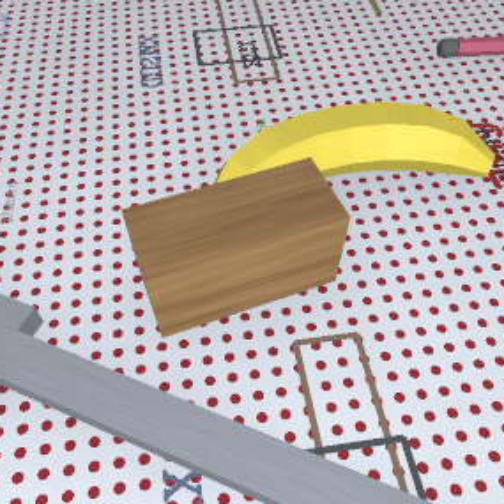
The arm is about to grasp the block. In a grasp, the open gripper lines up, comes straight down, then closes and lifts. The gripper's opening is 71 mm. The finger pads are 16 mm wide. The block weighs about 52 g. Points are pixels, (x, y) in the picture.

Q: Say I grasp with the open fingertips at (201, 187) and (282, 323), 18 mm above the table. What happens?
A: It's held firmly, and lifts cleanly.
